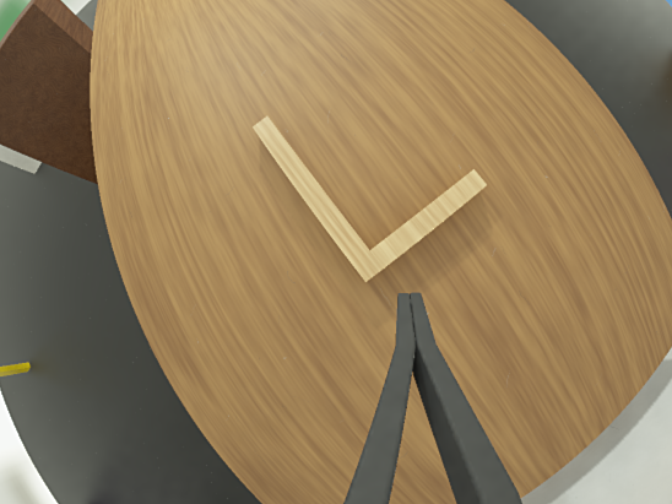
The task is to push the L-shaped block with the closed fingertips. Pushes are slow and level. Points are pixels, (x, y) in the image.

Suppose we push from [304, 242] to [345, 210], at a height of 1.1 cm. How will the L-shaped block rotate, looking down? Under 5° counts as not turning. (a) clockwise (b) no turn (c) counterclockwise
b

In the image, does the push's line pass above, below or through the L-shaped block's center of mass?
Through it

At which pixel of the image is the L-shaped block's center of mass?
[357, 202]

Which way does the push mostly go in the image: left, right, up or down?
right
